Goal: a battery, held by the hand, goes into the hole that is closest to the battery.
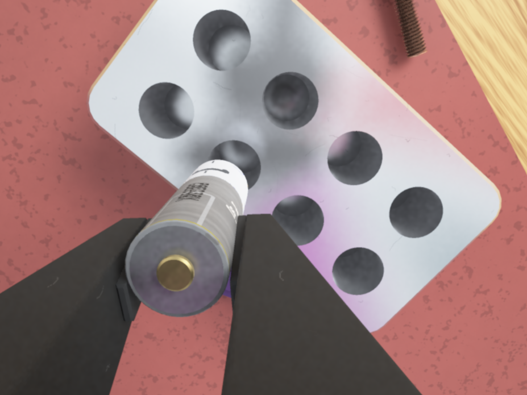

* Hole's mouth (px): (233, 167)
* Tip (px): (218, 188)
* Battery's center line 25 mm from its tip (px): (203, 218)
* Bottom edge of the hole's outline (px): (234, 193)
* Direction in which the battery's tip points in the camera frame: [0.02, -0.24, 0.97]
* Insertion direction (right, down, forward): [0.02, -0.24, 0.97]
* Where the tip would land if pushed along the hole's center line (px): (229, 166)
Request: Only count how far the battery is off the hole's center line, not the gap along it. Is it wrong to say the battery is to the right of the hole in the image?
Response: Yes
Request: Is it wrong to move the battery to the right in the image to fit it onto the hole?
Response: No
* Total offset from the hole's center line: 1 mm
